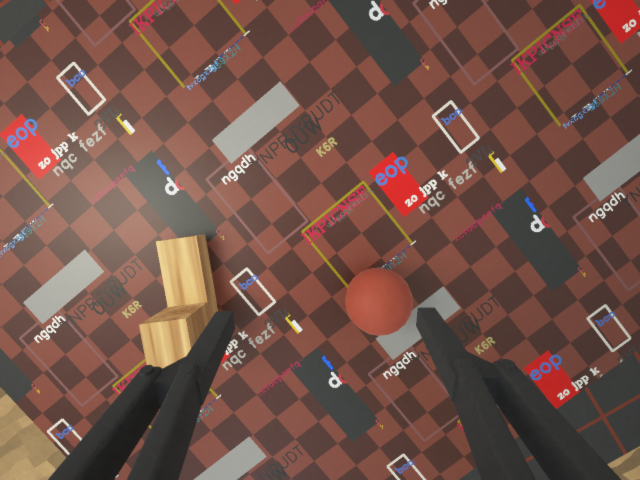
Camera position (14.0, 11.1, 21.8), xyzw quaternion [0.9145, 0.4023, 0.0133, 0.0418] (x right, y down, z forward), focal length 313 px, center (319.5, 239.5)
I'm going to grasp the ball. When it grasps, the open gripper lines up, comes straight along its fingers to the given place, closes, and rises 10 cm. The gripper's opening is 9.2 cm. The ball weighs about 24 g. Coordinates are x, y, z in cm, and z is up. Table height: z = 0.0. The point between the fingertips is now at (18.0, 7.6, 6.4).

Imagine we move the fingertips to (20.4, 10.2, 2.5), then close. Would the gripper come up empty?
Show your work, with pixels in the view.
Open fingertips: (307, 298) and (454, 295)
Their height above the table: 2.5 cm
Way in: clear.
The fingers overlap it by 1.9 cm from their tips.
Width at the pads: 4.1 cm
Once gripped, the pads press on it about 10° from head-on.
Weight: about 24 g
Center of mass: (378, 300)
The pads can hold that.
Answer: No.
